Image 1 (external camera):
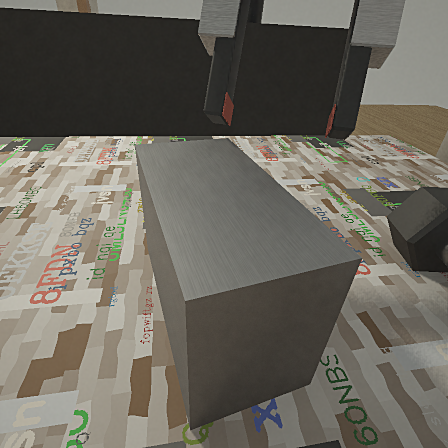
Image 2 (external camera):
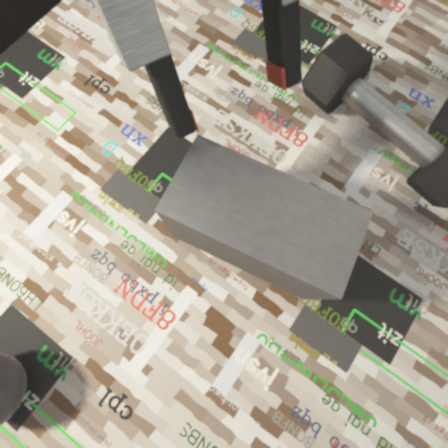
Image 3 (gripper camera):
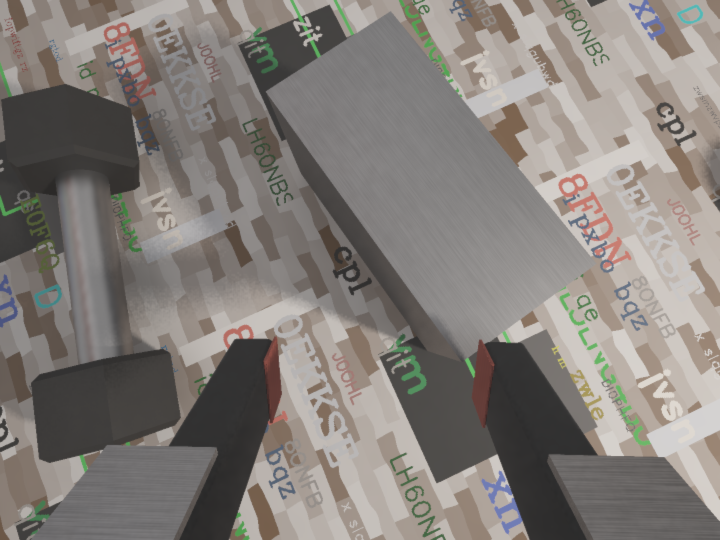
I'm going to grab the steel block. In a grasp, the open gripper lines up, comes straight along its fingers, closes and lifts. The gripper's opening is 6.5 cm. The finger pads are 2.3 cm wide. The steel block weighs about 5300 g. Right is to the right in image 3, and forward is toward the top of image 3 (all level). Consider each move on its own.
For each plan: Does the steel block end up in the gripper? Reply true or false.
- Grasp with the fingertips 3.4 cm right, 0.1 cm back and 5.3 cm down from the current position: false
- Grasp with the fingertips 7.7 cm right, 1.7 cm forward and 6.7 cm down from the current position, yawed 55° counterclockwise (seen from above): false
